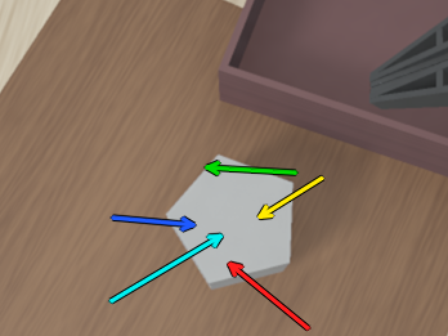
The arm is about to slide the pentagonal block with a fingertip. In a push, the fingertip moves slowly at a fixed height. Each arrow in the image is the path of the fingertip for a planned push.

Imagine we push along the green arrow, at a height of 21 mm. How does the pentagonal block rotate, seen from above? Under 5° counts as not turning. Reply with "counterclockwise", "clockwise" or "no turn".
counterclockwise
